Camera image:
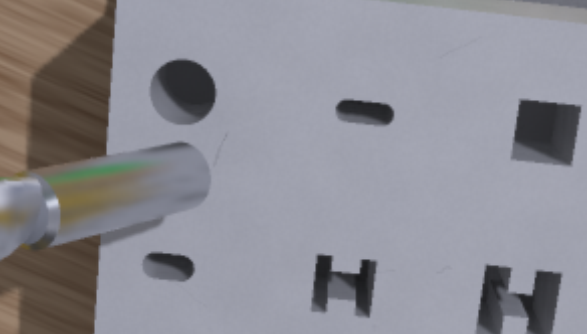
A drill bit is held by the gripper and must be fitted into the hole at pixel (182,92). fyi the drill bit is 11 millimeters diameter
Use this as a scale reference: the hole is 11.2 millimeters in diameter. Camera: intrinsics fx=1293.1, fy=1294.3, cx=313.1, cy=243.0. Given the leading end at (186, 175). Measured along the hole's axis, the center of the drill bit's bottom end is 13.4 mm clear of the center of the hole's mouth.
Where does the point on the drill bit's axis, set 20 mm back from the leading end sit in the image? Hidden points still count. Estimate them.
(107, 193)

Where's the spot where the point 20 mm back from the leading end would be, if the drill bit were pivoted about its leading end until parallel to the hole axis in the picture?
(171, 205)

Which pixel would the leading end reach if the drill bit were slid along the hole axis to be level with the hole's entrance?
(195, 158)

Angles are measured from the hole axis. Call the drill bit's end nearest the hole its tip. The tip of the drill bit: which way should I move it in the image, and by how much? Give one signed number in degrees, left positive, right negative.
29°

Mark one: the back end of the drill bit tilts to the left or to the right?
left

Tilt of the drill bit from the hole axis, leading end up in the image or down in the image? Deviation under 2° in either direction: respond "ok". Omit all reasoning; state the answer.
Down

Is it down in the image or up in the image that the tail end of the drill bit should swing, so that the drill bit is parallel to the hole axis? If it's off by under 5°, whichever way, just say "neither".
neither

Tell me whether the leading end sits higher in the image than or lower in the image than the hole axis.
Lower

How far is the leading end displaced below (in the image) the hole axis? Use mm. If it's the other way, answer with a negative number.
11
